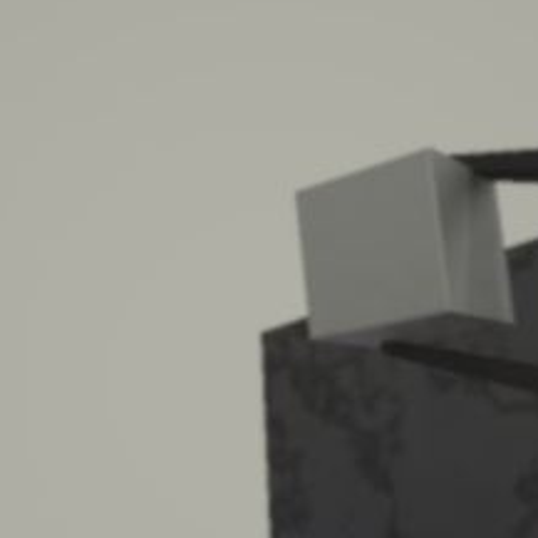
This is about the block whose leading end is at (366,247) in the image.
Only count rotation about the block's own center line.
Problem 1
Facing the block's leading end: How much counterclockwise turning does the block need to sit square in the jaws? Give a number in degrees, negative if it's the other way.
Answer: -18

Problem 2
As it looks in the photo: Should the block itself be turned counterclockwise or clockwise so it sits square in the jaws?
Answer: clockwise

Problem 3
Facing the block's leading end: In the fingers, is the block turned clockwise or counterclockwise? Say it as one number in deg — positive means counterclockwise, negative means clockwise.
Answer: 18

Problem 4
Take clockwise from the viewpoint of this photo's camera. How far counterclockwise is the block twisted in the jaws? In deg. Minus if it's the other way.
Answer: 18
